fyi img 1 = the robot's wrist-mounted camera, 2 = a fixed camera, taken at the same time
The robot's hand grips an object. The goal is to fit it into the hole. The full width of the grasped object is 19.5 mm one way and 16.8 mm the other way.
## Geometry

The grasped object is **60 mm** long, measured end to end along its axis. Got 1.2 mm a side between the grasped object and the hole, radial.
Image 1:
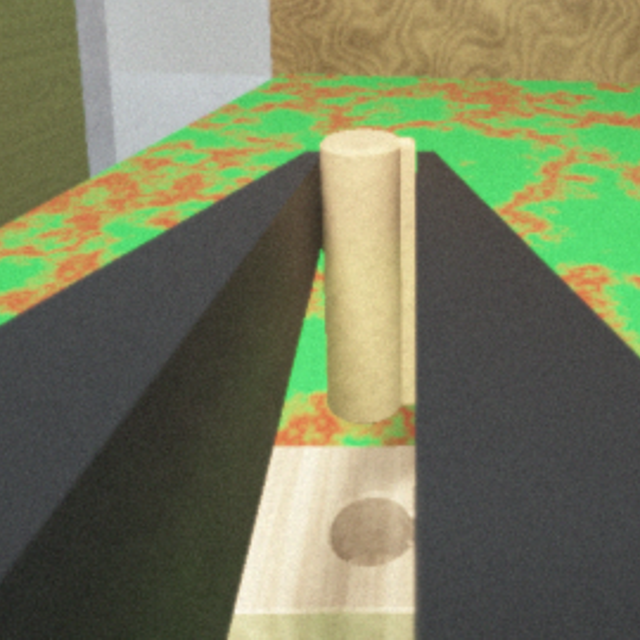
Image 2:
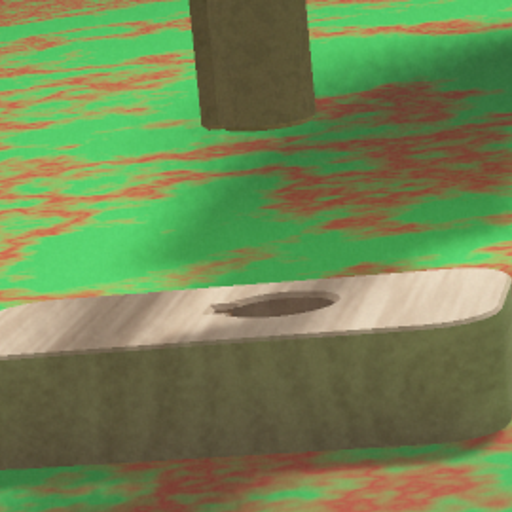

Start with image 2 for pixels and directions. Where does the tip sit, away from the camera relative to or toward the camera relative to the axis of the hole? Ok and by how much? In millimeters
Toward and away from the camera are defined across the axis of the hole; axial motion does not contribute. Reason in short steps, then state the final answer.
Image 2: tip at (267, 124), hole at (279, 304)
Image 1: tip at (365, 401), hole at (372, 526)
Let g be the gap along the axis, d the offset away from image 2's camera, and s the offset to the right in image 2
s ≈ 1.1 mm
In image 2 it looks 30.9 mm out along the axis: 0.98 g + 0.2 d = 30.9
In image 1 it looks 23.1 mm out along the axis: 0.73 g - 0.68 d - 0.07 s = 23.1
Solving: g = 31.6 mm, d = -0.2 mm
=> toward, 0.2 mm

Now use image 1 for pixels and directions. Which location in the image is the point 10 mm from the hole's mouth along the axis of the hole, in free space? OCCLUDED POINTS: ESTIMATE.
(371, 487)

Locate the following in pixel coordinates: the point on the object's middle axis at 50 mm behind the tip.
(361, 185)

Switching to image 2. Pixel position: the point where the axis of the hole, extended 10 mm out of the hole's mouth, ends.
(274, 247)

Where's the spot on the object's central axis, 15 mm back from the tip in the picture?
(259, 36)

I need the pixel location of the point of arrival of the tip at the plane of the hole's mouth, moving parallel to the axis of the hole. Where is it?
(286, 303)

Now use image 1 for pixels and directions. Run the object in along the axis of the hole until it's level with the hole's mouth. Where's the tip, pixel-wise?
(367, 525)
